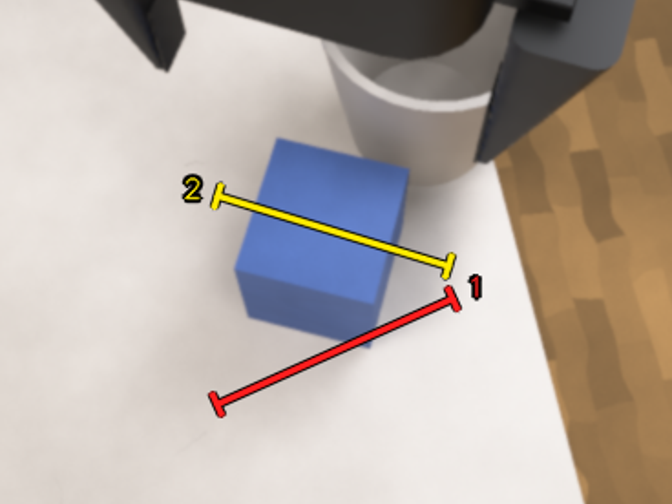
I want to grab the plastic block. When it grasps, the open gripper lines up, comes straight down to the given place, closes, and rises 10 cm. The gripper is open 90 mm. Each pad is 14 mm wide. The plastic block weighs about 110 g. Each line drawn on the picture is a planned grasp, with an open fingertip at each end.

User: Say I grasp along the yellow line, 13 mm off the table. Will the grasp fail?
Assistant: No
